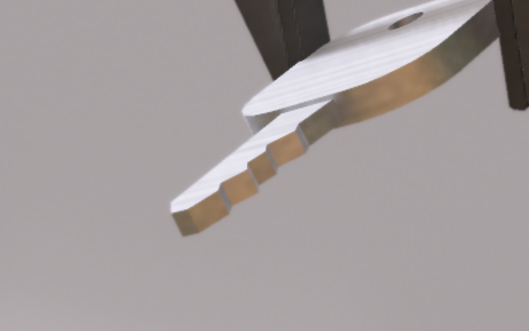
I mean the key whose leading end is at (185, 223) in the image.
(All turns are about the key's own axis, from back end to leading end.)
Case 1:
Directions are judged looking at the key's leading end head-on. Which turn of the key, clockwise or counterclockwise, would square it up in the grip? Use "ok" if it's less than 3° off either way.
clockwise
